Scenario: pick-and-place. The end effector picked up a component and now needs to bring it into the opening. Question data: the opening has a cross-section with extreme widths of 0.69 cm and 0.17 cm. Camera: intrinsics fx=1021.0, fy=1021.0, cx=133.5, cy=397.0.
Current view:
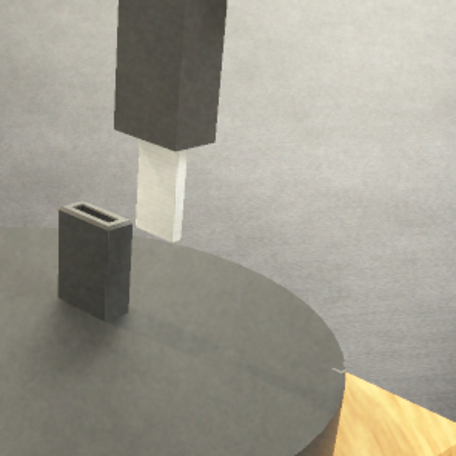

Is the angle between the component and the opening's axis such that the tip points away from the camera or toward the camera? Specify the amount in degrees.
0 degrees
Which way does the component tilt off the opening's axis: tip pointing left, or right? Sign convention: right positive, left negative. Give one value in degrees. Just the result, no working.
0
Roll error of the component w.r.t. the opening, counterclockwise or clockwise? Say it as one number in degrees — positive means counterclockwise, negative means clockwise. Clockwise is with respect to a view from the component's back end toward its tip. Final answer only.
-2
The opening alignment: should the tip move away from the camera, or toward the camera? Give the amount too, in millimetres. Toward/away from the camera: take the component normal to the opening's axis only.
7 mm away
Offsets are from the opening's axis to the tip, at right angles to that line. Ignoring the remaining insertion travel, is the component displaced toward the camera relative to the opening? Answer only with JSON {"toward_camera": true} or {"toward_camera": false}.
{"toward_camera": true}
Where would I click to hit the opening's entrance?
(95, 213)
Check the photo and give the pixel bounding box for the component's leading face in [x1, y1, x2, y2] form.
[134, 224, 181, 243]
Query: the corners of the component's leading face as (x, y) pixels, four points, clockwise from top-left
(134, 226), (143, 224), (181, 240), (172, 243)
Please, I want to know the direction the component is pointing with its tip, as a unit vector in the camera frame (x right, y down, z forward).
[-0.05, 0.86, 0.50]
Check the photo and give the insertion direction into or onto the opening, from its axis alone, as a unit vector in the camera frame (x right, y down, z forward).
[-0.05, 0.86, 0.50]
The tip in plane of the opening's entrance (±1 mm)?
yes
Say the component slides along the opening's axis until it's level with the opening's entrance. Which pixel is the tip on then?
(157, 237)
